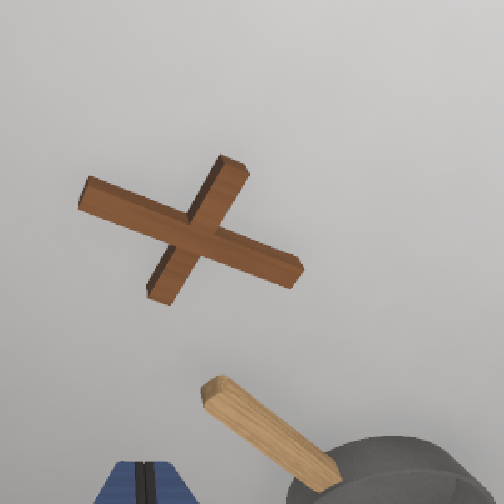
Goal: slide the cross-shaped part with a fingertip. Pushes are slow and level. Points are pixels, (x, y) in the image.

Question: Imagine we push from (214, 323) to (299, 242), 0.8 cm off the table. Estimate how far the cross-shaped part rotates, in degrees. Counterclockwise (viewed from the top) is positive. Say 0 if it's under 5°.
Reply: 21
